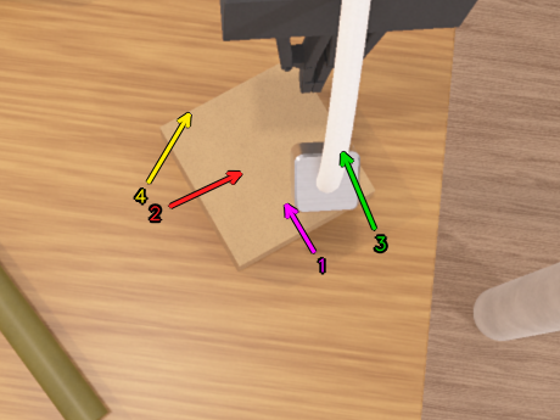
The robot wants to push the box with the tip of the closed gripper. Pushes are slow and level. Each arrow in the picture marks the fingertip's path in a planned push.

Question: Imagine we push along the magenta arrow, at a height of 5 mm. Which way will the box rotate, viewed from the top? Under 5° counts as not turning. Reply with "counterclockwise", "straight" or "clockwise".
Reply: straight
